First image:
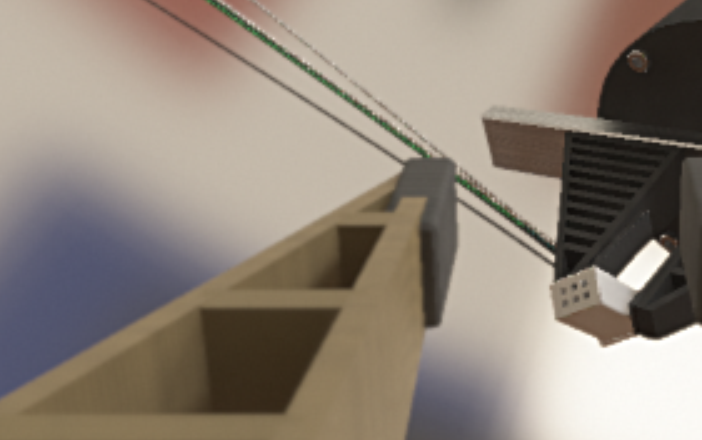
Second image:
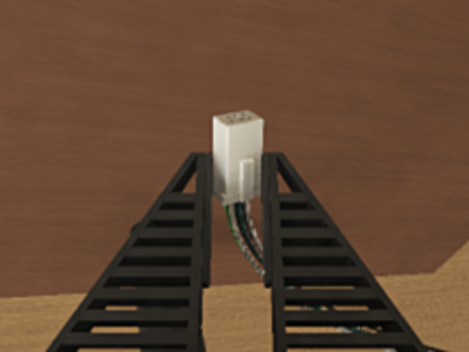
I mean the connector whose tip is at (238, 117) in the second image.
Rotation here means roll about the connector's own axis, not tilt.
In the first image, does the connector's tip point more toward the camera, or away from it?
toward
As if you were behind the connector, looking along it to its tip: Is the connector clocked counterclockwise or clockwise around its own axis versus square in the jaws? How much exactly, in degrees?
30.8° clockwise
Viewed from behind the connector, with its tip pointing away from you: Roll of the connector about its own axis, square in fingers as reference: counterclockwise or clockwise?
clockwise
